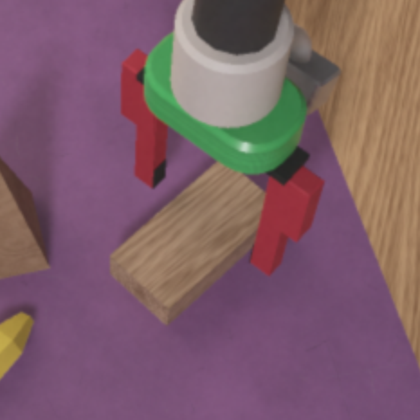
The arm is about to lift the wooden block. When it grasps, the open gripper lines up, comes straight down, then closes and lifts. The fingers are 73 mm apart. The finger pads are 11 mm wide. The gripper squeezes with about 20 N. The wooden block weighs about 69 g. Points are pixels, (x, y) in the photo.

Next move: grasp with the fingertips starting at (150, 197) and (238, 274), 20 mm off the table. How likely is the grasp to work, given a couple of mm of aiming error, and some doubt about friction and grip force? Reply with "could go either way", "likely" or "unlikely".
likely
